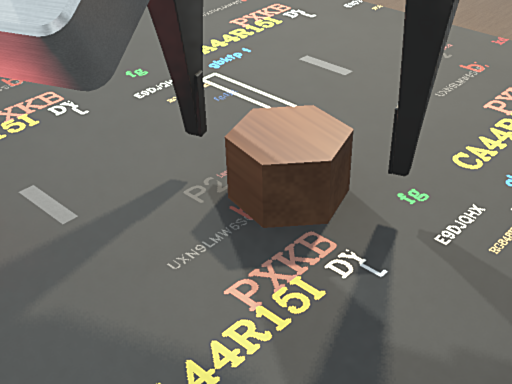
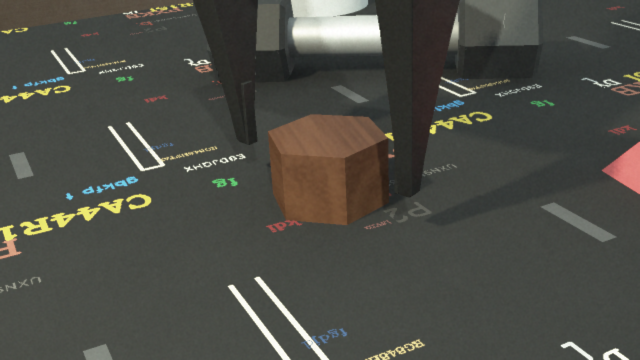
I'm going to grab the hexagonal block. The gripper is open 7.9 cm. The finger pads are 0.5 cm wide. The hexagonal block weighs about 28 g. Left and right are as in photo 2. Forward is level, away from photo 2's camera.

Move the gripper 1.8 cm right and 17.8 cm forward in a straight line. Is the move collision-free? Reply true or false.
false
